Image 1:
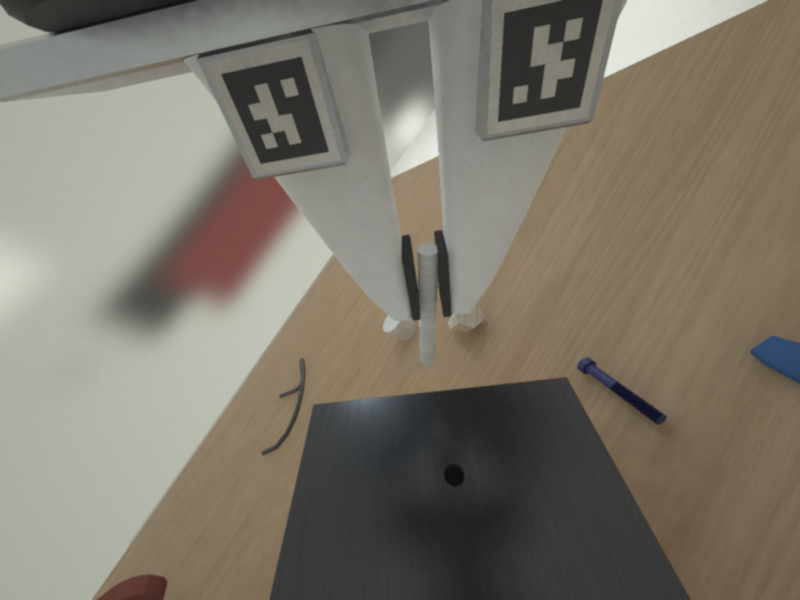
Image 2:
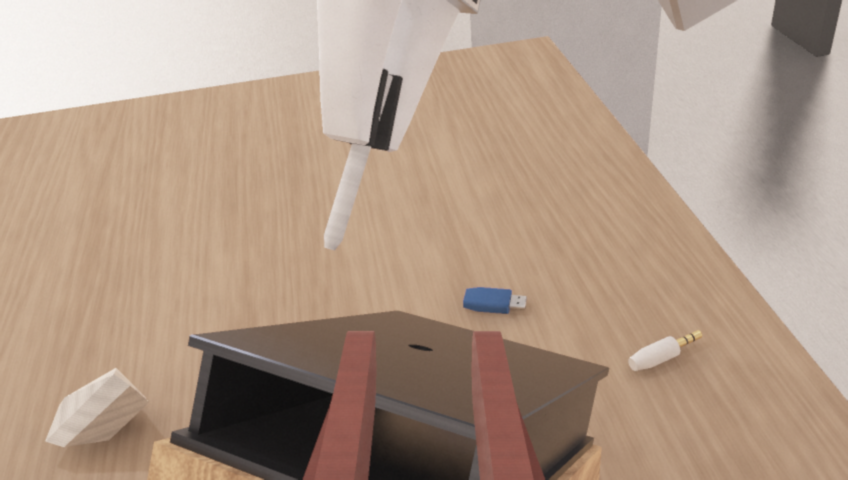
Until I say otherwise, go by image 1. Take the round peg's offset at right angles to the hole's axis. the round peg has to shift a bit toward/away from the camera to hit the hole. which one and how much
toward, 33 mm
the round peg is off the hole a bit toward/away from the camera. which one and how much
away, 33 mm
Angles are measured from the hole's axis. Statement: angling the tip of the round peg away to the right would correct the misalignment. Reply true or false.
true
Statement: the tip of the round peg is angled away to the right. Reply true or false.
false
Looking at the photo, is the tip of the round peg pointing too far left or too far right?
It's pointing too far left.
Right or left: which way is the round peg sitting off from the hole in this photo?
left
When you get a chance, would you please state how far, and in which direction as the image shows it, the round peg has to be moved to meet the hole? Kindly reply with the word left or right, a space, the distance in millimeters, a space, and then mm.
right 5 mm
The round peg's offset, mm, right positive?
-5 mm
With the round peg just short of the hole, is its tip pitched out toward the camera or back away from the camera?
Back away from the camera
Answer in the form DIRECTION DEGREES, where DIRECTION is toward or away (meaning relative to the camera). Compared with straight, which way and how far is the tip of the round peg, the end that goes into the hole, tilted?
away 4
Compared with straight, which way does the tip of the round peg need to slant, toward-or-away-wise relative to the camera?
Toward the camera
